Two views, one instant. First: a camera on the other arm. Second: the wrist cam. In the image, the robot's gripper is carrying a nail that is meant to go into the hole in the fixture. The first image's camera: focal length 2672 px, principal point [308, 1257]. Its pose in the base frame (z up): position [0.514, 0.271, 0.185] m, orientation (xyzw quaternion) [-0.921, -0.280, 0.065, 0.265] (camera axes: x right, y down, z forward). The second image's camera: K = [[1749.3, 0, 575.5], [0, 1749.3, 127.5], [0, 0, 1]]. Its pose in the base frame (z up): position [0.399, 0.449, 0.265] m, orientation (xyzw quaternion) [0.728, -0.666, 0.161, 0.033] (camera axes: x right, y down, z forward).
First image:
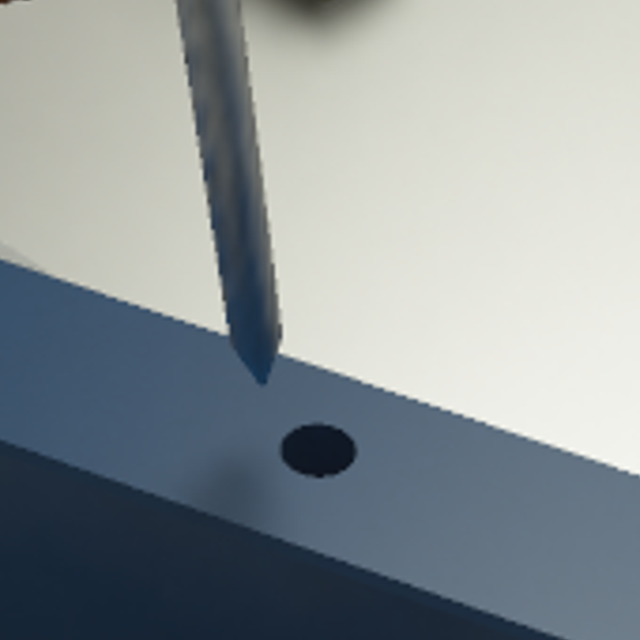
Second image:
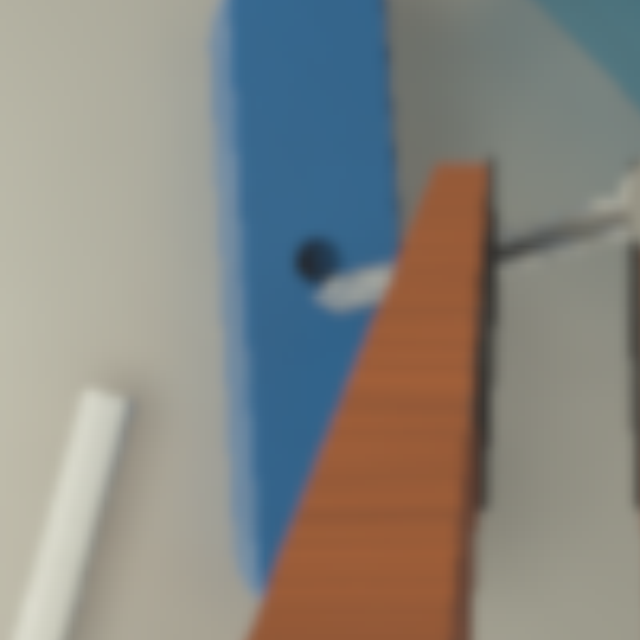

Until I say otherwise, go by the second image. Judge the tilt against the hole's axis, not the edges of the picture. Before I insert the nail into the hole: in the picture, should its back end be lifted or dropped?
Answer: Dropped
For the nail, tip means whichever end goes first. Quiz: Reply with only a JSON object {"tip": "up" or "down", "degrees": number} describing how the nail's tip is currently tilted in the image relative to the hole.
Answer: {"tip": "down", "degrees": 3}
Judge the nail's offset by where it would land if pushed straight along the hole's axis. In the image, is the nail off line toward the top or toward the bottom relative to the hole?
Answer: Toward the bottom
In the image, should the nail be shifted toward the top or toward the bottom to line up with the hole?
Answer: Toward the top
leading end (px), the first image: [262, 382]
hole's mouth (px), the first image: [318, 450]
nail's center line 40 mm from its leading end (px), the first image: [212, 35]
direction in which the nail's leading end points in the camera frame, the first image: [0.07, 0.27, 0.96]
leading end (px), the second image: [320, 300]
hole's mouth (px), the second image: [318, 261]
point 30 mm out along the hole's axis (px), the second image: [353, 237]
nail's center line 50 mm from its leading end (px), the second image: [515, 247]
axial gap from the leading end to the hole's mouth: 4.4 mm
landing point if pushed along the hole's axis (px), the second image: [315, 303]
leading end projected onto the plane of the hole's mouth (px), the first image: [261, 424]
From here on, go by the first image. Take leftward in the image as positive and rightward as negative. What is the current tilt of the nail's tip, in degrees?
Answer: -5°
